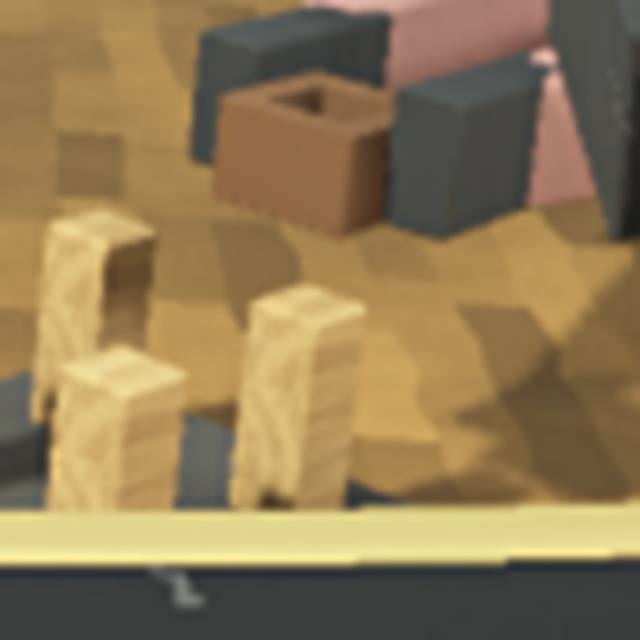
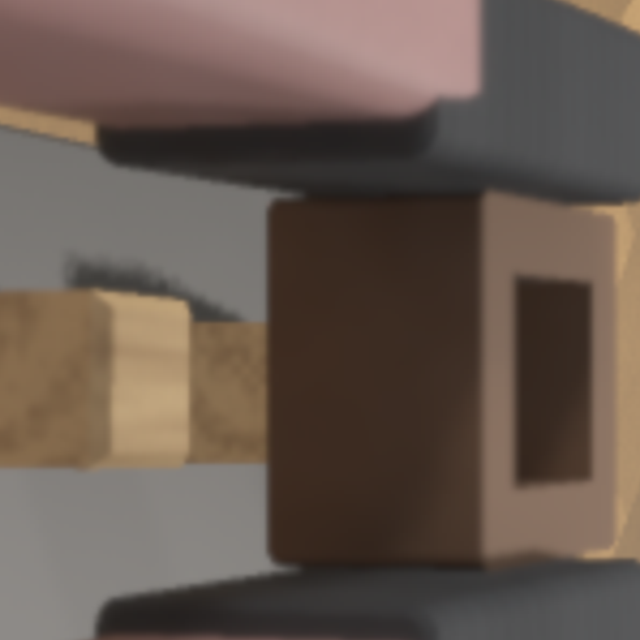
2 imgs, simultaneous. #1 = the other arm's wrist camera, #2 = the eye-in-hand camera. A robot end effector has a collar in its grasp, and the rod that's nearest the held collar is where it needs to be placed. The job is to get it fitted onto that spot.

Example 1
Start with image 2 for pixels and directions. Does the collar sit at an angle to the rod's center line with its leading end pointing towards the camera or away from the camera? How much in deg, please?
0°
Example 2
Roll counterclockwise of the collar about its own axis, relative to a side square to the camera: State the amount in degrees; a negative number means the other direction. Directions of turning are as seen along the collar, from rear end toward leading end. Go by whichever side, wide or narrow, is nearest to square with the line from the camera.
0
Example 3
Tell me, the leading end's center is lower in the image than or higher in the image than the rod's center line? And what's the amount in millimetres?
0.0 mm
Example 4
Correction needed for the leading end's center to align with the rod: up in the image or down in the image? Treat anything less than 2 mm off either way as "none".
none
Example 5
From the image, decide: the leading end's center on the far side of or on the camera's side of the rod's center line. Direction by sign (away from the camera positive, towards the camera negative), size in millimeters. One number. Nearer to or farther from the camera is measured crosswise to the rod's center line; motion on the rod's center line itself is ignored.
-0.1
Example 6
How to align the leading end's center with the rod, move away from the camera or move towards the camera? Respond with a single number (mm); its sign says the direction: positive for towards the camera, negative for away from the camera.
-0.1
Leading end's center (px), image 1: (321, 202)
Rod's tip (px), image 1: (309, 300)
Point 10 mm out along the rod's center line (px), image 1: (318, 228)
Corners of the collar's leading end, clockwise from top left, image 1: (207, 196), (304, 166), (433, 207), (340, 241)
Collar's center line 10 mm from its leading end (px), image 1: (329, 127)
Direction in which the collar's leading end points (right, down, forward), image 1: [-0.09, 0.98, 0.18]
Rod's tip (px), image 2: (152, 382)
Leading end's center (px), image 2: (348, 381)
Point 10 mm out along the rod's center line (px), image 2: (297, 382)
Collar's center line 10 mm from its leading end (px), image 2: (502, 381)
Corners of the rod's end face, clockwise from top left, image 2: (113, 307), (190, 315), (188, 452), (111, 452)
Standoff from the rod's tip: 13.5 mm
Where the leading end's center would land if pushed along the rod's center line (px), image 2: (151, 381)
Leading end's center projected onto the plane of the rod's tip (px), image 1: (310, 300)
